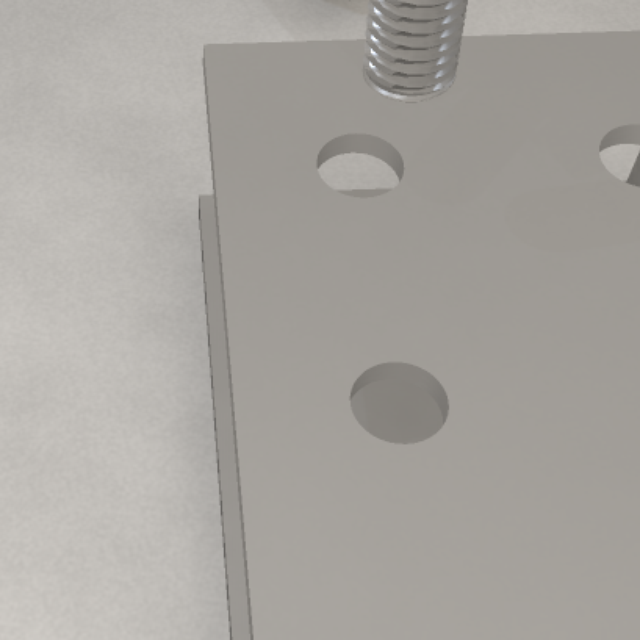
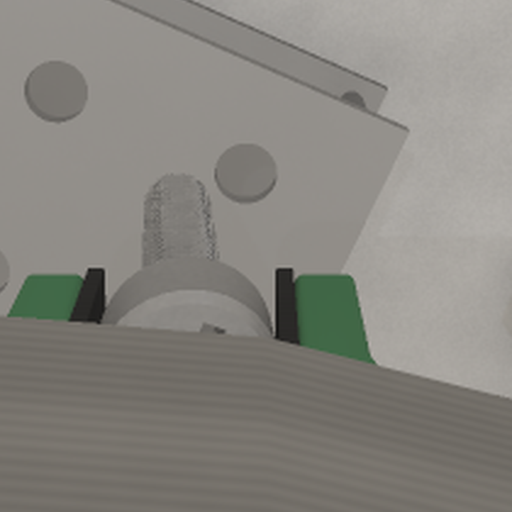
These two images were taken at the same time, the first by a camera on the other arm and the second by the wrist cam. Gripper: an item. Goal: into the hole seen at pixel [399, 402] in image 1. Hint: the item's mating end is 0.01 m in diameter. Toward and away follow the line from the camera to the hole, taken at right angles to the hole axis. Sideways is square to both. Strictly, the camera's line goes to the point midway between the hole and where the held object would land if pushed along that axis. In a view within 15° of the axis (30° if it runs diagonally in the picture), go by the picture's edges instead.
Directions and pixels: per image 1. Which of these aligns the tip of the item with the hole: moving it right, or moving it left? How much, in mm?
Right, 7.1 mm
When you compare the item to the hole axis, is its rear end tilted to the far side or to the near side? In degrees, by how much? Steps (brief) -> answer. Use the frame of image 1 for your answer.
If it were straight, the item would be seen about 48° from end-on
It's seen about 53° from end-on
Its rear end leans 53 - 48 = 5° to the far side, so its tip points to the near side
Answer: Far side, 5°
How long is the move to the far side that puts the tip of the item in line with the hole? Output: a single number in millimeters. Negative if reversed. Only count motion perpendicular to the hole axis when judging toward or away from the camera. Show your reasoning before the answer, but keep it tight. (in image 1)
Image 1: tip at (408, 74), hole at (399, 402)
Image 2: tip at (177, 203), hole at (56, 91)
Let g be the gap along the axis, d the offset away from image 1's camera, and s the offset to the right in image 1
s ≈ -7.1 mm
In image 1 it looks 33.4 mm out along the axis: 0.57 g + 0.82 d + 0.03 s = 33.4
In image 2 it looks 24.4 mm across the axis (right is positive): 1.0 d - 0.08 s = 24.4
Solving: g = 24.7 mm, d = 23.8 mm
Answer: -23.8
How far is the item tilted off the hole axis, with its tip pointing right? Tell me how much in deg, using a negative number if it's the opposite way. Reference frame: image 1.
+4
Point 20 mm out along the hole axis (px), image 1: (430, 289)
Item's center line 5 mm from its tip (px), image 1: (413, 33)
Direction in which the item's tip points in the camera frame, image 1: [0.05, 0.59, 0.80]
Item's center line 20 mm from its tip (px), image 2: (180, 257)
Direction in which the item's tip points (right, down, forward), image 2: [-0.10, -0.15, 0.98]
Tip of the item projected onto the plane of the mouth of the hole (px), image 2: (187, 152)
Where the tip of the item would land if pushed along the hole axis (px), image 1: (376, 230)
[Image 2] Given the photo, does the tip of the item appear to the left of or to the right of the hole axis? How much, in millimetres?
Right, 24.9 mm
